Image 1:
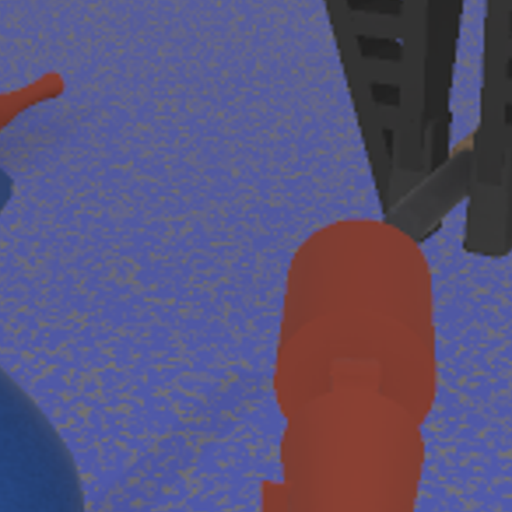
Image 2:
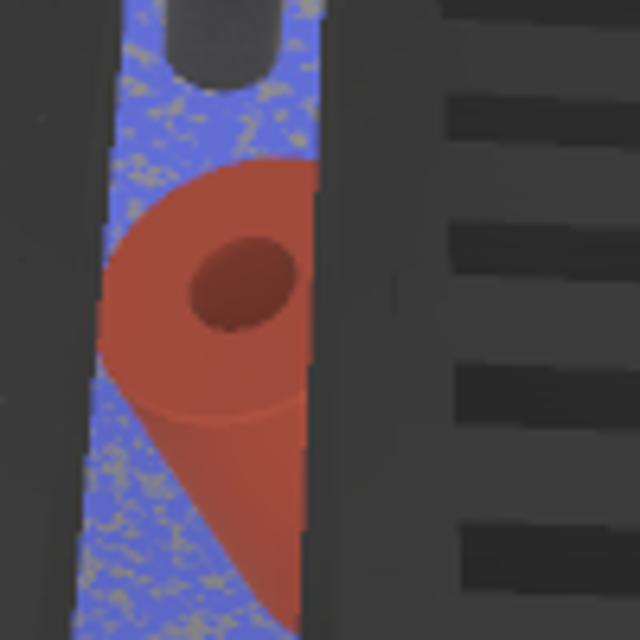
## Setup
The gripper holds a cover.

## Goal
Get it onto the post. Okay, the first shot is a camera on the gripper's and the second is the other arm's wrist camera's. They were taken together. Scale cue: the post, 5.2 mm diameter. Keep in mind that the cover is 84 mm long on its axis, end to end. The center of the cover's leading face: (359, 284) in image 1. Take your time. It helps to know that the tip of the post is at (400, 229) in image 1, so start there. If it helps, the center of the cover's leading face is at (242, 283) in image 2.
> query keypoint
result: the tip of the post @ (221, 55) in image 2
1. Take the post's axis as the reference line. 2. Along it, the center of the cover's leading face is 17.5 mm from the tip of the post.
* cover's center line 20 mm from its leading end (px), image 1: (355, 365)
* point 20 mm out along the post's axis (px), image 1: (336, 287)
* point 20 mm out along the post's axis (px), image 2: (205, 314)
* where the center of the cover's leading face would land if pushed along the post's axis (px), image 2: (259, 54)
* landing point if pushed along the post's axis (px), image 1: (414, 232)
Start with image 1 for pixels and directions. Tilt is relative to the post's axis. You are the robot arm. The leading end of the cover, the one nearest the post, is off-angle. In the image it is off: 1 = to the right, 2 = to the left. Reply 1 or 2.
2
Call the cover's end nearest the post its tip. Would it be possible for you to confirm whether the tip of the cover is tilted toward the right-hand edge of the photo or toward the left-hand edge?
It is tilted toward the left-hand edge.
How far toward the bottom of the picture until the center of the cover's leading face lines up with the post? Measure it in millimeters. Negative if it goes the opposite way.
-0.3
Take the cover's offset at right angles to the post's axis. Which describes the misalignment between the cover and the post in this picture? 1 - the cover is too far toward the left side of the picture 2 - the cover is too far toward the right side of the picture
2
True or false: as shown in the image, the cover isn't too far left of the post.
True
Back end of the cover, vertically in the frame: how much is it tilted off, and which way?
2°, down
